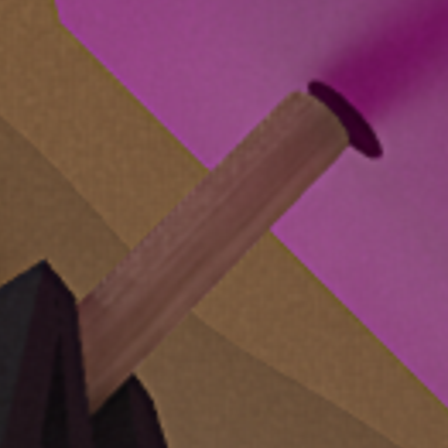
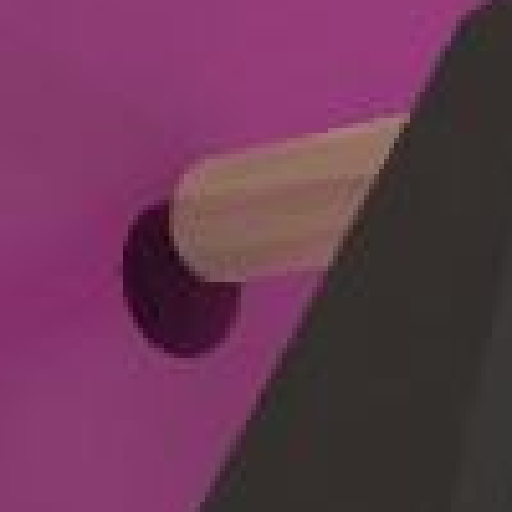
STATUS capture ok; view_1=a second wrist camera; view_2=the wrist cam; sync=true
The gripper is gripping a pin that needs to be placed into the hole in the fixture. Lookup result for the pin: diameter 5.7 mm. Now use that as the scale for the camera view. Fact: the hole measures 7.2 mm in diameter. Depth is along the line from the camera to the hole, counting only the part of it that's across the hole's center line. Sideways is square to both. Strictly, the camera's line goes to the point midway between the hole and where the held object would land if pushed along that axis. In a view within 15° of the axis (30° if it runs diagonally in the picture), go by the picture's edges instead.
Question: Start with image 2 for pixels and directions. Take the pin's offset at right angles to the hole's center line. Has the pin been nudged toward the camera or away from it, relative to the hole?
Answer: Away from it

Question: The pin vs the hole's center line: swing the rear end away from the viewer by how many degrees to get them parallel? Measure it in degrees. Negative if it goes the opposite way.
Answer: 7

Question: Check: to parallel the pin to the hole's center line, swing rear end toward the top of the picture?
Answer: Yes
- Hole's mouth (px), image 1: (344, 120)
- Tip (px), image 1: (317, 121)
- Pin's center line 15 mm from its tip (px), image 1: (178, 263)
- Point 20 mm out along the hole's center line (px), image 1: (134, 310)
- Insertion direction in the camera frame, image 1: [0.75, -0.61, 0.25]
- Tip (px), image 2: (220, 219)
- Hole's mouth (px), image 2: (181, 278)
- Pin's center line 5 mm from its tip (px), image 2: (285, 206)
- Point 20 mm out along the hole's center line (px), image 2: (494, 173)
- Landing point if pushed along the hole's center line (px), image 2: (212, 222)
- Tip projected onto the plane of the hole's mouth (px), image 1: (323, 116)

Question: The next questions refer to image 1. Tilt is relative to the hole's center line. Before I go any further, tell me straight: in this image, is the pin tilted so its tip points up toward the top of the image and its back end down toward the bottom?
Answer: Yes

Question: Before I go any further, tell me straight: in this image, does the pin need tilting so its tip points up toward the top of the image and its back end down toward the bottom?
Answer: No
